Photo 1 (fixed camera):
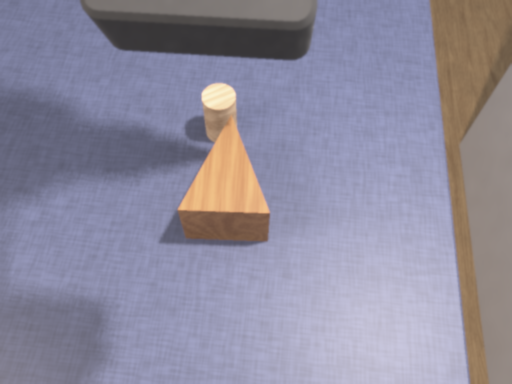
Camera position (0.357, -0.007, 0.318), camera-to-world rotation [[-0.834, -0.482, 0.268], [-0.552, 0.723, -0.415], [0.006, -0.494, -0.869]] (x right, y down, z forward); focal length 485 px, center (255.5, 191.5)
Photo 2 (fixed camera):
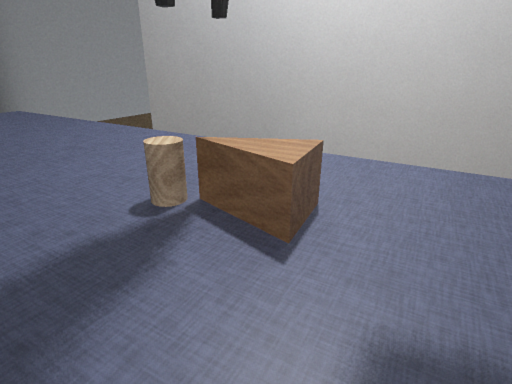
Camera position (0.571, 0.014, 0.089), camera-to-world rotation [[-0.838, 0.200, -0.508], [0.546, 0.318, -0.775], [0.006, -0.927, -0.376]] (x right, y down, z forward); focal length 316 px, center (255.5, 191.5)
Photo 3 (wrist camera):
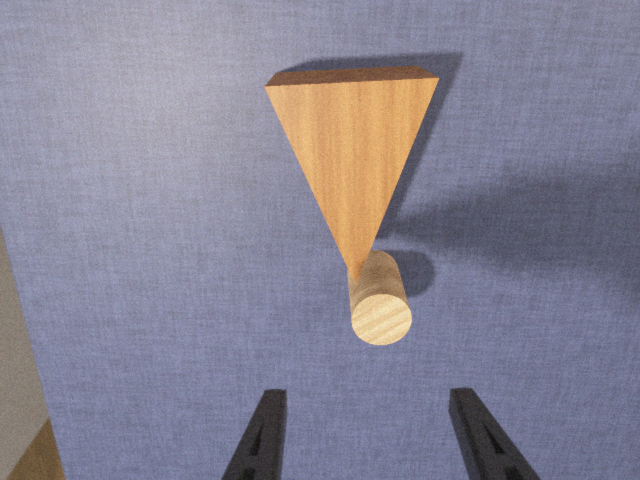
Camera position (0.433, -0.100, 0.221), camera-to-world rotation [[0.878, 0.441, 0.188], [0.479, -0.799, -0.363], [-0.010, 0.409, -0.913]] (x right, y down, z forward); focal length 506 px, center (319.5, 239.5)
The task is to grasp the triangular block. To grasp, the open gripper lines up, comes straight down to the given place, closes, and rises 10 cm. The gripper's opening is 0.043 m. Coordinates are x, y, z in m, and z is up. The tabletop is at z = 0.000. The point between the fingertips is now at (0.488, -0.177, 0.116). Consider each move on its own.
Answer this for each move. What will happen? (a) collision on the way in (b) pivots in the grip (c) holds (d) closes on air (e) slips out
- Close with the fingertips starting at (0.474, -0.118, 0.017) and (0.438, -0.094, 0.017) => a
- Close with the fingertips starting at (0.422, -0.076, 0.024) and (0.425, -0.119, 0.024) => a
